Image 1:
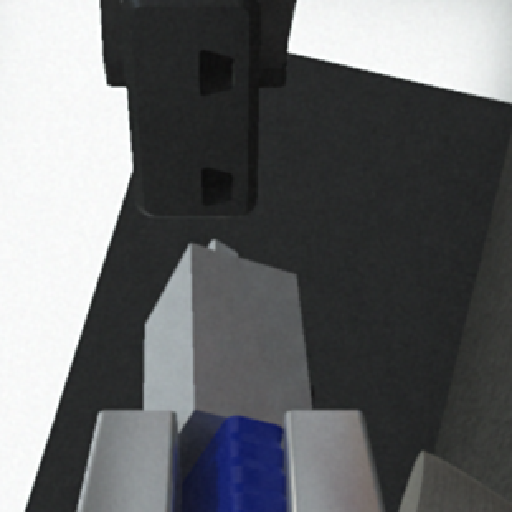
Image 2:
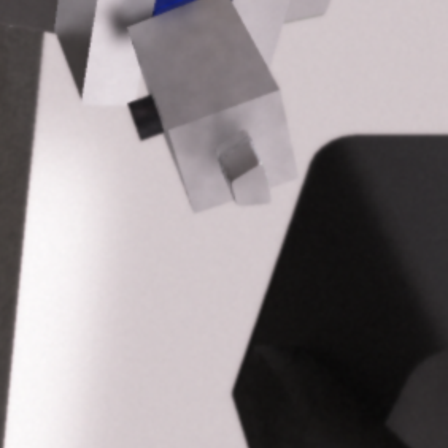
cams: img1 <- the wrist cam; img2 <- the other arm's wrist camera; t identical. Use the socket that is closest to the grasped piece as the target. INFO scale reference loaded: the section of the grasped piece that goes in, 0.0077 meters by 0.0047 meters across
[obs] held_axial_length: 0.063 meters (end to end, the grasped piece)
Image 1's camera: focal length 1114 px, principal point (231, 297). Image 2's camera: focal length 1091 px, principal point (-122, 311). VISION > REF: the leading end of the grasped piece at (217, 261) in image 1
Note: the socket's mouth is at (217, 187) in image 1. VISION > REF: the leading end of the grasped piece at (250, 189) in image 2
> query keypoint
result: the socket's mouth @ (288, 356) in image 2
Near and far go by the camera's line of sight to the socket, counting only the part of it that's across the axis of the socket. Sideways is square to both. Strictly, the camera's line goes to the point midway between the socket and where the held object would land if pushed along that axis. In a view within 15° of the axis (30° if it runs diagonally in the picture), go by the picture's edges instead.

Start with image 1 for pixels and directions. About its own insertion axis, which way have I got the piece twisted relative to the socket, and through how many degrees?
Clockwise, through 23.8 degrees.
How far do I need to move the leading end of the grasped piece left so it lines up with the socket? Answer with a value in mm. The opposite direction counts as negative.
0
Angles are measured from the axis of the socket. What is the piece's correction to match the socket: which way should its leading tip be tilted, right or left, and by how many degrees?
Right, 2.3 degrees
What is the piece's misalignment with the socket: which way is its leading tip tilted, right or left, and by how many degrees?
Left, 2.3 degrees
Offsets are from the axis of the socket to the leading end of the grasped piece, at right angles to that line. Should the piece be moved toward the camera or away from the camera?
away from the camera
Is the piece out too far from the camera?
No
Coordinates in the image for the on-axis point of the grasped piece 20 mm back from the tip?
(222, 368)
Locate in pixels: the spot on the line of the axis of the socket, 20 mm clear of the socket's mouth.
(216, 273)
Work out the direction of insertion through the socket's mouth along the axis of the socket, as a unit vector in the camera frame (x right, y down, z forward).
[0.00, -0.71, 0.71]
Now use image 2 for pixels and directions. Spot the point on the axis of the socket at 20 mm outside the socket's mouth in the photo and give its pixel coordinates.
(249, 249)
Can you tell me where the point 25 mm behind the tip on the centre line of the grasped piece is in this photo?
(203, 87)
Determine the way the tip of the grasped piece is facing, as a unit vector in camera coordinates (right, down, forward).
[0.04, 0.70, -0.71]
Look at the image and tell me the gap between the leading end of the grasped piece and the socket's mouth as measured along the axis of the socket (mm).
25 mm
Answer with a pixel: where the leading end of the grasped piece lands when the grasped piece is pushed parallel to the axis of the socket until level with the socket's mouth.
(301, 317)
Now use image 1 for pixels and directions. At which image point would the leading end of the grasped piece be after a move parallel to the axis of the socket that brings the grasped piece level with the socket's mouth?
(218, 153)
